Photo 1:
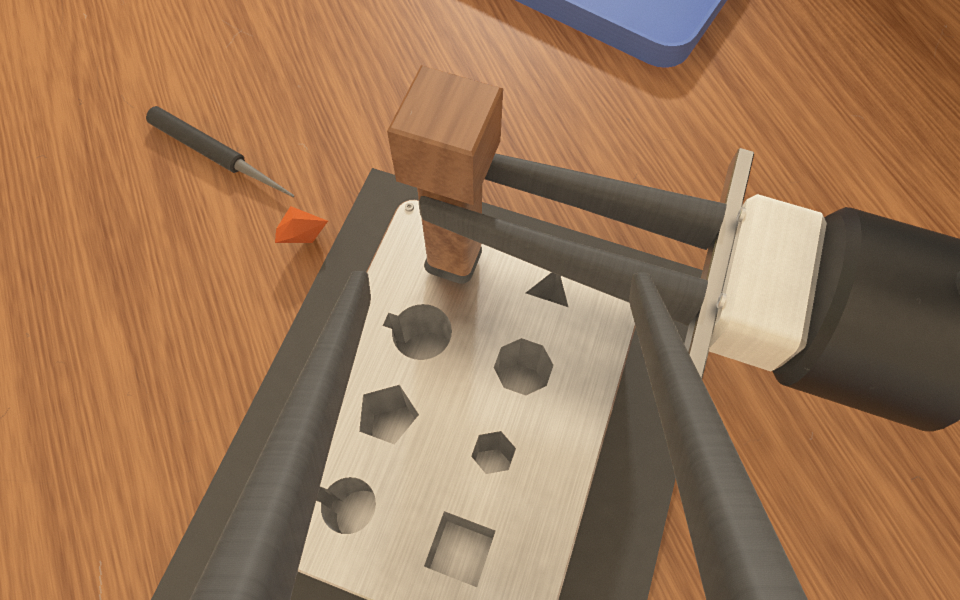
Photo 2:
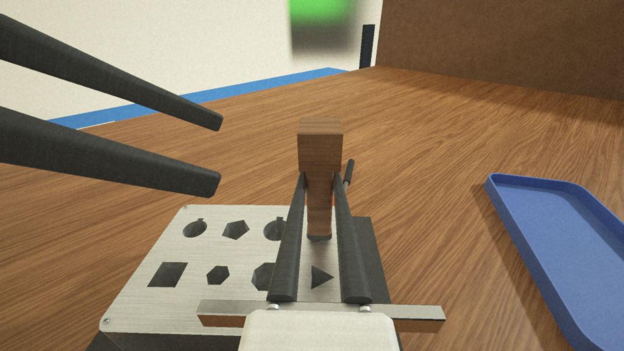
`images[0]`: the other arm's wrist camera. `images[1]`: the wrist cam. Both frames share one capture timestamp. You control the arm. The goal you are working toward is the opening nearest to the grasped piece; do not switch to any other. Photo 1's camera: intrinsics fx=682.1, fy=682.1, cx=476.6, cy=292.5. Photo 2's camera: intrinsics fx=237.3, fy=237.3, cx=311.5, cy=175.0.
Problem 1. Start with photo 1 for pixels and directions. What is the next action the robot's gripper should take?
It's lined up and straight, so slide it straight in.
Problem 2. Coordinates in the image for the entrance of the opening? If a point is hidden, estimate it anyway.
[453, 257]
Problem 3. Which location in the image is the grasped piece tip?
[454, 251]
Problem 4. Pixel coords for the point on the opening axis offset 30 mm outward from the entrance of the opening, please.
[451, 222]
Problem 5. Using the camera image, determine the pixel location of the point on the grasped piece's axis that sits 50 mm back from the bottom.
[450, 186]
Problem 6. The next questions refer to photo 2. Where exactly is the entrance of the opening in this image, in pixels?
[319, 230]
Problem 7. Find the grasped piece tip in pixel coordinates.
[319, 226]
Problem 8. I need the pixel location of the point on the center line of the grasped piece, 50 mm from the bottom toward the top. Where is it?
[319, 178]
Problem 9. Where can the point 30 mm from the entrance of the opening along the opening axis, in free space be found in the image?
[319, 204]
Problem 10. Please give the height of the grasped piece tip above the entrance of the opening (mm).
5.5 mm
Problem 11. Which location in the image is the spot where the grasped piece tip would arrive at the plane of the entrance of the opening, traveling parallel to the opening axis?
[319, 231]
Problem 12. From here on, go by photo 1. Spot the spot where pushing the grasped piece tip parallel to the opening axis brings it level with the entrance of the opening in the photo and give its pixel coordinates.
[454, 257]
